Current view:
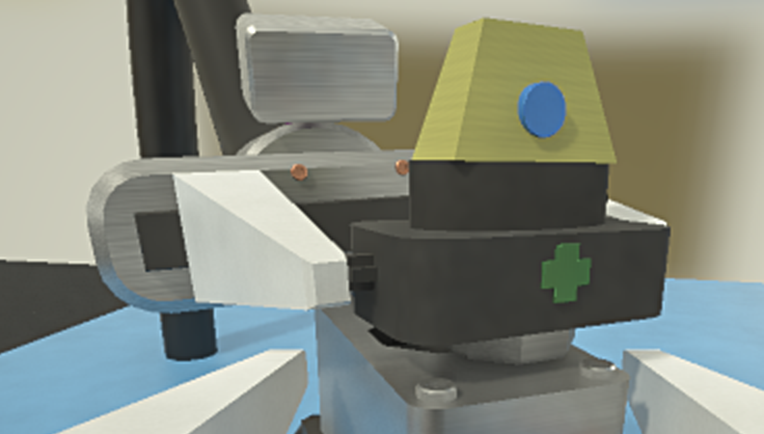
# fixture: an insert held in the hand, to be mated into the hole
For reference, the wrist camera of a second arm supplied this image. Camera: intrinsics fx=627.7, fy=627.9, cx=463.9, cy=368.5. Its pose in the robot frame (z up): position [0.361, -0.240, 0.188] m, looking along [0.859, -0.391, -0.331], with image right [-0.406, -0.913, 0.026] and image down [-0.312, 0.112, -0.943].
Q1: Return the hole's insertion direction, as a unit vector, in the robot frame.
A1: [0.00, 0.00, -1.00]
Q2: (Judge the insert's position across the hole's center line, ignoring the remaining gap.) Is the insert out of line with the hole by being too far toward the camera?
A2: Yes
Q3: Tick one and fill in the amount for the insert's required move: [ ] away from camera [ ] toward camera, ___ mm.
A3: Away from camera, 11 mm
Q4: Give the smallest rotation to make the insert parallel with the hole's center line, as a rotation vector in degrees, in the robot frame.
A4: [0, -1, 0]
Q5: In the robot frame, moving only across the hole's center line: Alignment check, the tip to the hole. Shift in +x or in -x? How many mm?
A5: +x, 16 mm
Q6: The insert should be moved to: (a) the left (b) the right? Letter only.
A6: a
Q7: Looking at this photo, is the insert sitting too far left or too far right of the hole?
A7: It's sitting too far right.
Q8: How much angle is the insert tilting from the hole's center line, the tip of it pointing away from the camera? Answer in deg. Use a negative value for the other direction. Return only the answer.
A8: -1
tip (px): (508, 345)
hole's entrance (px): (438, 331)
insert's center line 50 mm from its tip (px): (518, 62)
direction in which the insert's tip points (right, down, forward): [-0.01, 0.95, 0.31]
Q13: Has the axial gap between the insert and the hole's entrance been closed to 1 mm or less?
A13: yes
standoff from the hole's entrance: 1 mm
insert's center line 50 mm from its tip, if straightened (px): (522, 62)
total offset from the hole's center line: 18 mm
